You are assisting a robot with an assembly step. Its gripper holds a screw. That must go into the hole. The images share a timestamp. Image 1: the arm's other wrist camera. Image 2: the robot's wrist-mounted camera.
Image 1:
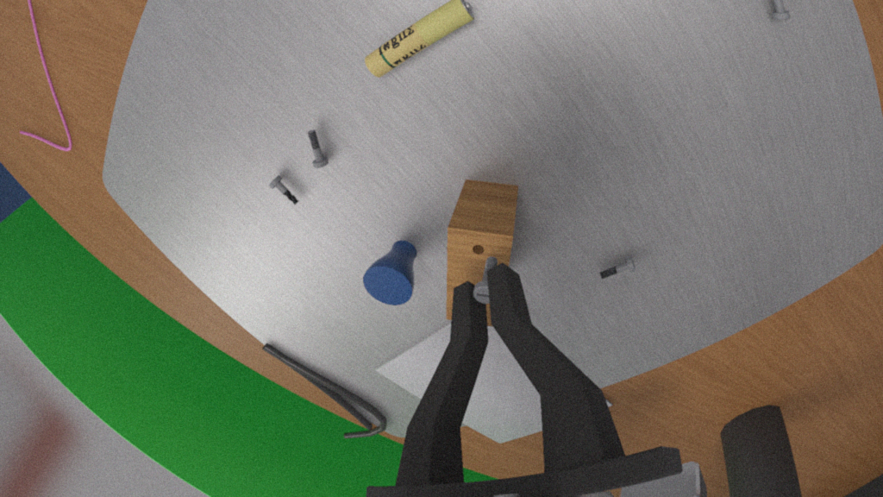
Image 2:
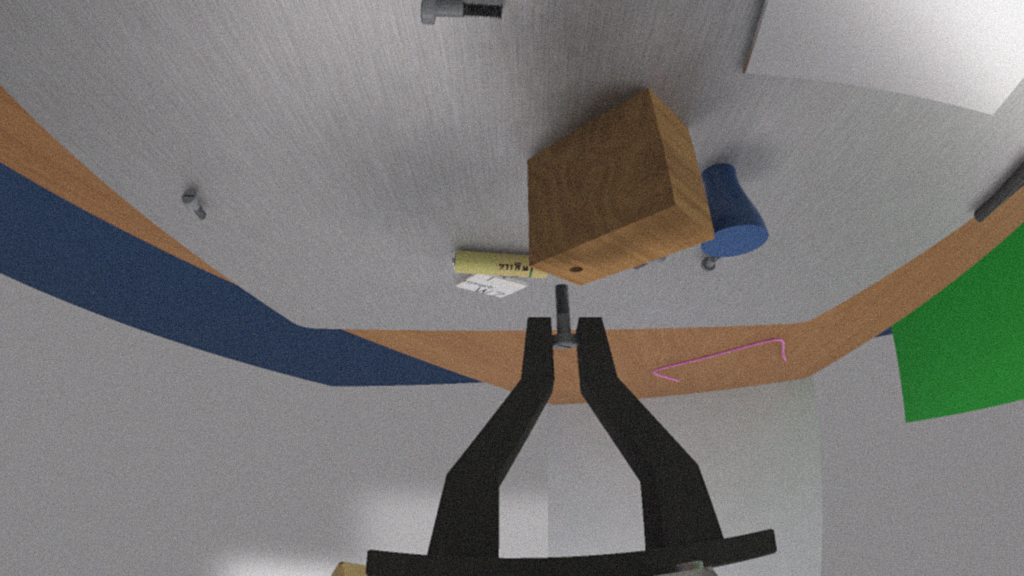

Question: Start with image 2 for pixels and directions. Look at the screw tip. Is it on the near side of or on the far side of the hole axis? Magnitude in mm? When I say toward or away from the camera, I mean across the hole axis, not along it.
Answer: 4 mm to the near side

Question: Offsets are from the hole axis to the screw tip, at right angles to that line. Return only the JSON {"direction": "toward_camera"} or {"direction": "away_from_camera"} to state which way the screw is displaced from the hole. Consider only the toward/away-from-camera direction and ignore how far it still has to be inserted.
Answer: {"direction": "toward_camera"}

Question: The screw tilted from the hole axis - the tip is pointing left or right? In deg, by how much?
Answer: 1° left
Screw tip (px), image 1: [492, 260]
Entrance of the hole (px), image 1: [478, 249]
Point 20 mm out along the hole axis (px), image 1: [469, 286]
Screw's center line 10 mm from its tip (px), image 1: [488, 279]
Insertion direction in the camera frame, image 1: [0.22, -0.59, 0.78]
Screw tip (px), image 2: [561, 286]
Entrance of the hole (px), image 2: [575, 269]
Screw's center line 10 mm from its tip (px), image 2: [563, 319]
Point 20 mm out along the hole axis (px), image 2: [579, 334]
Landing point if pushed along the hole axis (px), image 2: [560, 265]
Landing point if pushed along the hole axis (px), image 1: [494, 249]
